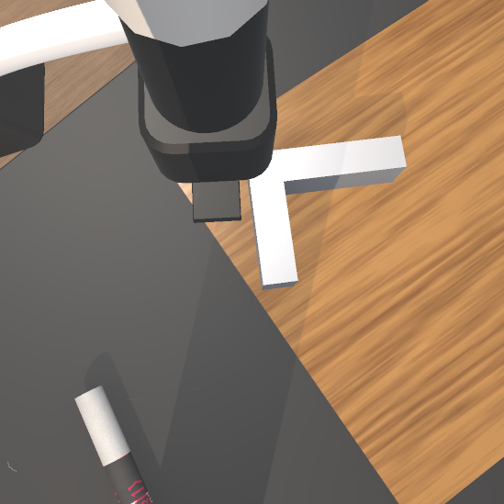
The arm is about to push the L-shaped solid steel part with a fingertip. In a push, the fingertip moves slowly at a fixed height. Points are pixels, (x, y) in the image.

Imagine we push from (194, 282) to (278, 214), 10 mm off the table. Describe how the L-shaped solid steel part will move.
It slides along with almost no turn.
